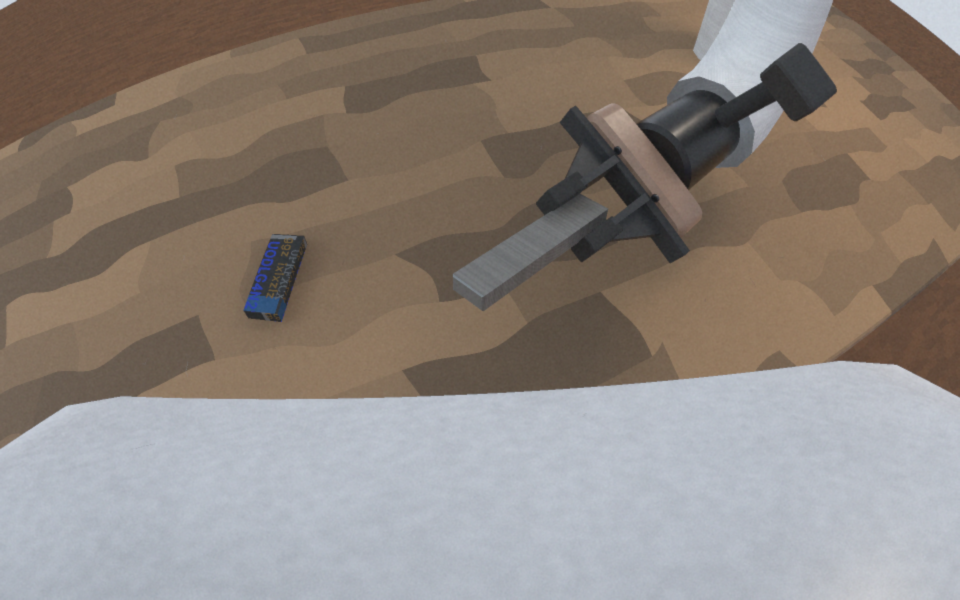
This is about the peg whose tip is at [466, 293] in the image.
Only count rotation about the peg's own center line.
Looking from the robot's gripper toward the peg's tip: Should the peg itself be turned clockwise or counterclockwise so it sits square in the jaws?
counterclockwise
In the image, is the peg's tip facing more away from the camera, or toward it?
toward
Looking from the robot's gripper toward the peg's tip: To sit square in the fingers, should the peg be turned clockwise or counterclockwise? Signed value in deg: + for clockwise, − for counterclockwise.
-31
